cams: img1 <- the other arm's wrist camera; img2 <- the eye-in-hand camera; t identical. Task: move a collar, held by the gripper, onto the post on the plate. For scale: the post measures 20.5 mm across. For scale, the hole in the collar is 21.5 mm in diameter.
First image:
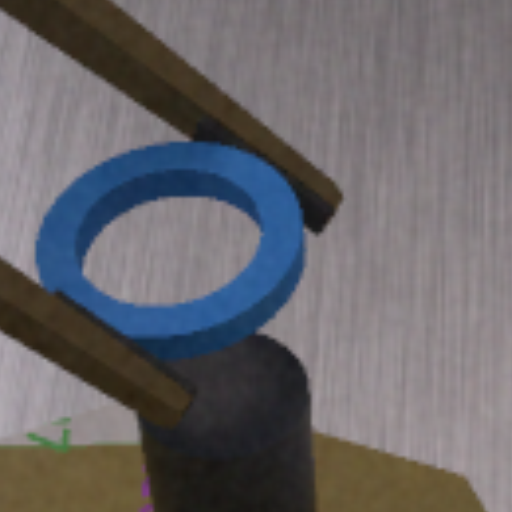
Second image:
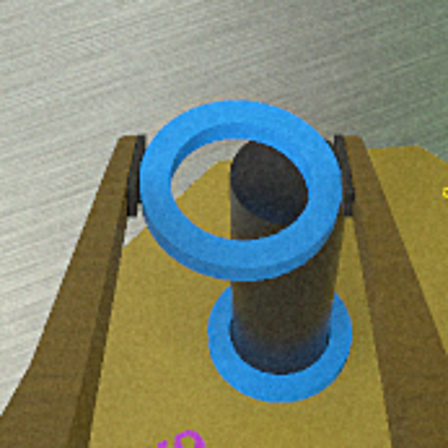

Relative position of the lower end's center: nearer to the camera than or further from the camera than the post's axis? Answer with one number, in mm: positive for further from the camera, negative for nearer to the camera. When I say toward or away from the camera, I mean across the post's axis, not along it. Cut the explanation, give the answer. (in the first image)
13.0

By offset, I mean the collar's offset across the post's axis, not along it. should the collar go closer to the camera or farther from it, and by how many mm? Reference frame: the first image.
closer to the camera, 13.0 mm

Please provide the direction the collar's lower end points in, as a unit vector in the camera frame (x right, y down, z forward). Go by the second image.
[-0.06, 0.64, 0.77]

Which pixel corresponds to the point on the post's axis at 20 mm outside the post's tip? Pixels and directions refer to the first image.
[206, 262]

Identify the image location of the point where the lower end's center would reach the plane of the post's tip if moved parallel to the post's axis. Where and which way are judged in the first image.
[182, 315]

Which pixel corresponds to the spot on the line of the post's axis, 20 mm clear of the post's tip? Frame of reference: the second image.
[295, 93]

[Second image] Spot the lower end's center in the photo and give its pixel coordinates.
[239, 194]

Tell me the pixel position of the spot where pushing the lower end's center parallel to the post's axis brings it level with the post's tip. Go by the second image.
[239, 226]

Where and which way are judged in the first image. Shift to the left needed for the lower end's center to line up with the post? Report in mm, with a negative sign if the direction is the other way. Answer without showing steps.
-3.5

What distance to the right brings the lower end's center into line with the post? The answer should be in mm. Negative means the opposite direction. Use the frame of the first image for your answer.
3.5

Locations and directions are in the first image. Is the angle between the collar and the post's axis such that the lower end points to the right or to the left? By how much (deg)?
right, 5 deg

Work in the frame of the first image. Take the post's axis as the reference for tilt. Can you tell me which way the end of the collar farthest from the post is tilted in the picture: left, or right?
Left

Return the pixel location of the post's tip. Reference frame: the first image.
[221, 391]

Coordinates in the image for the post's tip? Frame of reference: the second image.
[290, 175]

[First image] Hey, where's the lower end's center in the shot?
[174, 262]
